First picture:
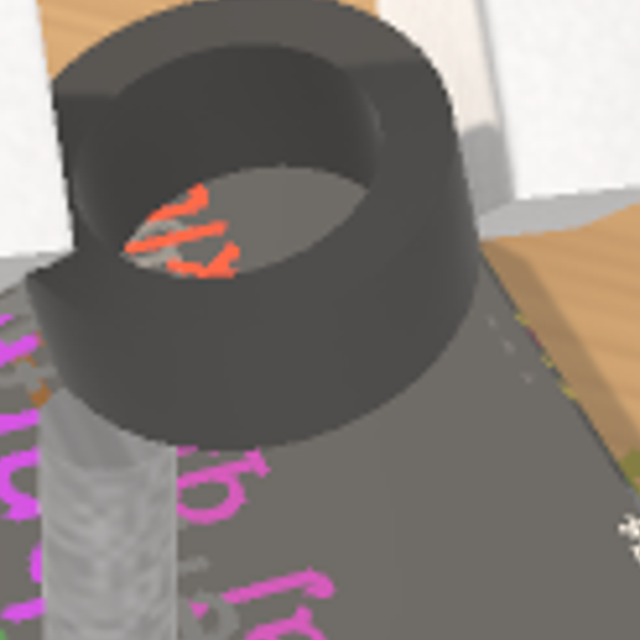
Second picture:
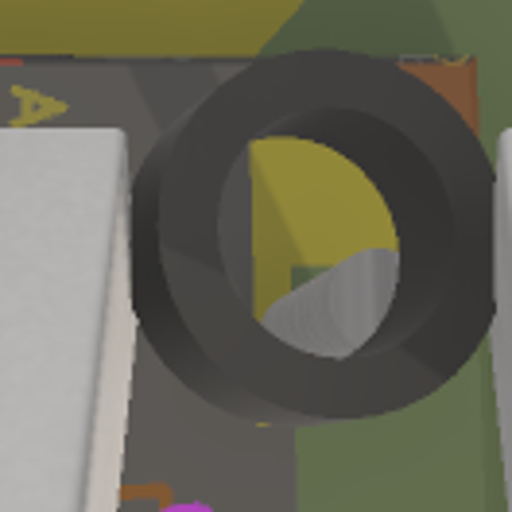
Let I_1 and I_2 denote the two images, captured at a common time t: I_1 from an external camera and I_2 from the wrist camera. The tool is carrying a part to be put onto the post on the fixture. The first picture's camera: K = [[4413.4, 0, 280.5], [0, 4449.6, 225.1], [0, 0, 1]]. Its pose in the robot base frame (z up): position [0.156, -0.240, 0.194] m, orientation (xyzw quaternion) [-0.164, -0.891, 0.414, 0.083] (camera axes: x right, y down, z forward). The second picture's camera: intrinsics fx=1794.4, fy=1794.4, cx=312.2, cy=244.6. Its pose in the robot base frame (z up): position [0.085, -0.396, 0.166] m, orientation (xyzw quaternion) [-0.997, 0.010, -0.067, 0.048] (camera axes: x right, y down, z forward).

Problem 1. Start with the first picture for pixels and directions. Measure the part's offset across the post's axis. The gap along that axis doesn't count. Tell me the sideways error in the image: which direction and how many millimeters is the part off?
Right, 7.3 mm
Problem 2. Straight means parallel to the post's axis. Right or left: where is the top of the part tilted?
left
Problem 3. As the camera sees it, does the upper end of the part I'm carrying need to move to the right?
Yes
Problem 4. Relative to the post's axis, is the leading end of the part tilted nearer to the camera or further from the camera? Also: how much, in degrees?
Further, 7°
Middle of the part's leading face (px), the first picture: (259, 279)
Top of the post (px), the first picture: (106, 423)
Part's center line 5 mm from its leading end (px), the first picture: (240, 207)
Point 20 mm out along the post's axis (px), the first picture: (101, 94)
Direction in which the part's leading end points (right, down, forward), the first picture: [0.17, 0.67, 0.72]
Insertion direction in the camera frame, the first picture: [-0.01, 0.77, 0.64]
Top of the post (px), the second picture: (378, 298)
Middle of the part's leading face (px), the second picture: (289, 253)
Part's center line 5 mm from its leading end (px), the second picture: (318, 240)
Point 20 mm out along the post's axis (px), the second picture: (440, 273)
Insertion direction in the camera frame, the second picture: [-0.13, 0.10, 0.99]
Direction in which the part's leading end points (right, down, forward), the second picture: [-0.34, 0.15, 0.93]
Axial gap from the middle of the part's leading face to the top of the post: 8.8 mm
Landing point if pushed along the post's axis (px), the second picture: (273, 265)
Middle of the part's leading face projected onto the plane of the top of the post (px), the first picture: (257, 419)
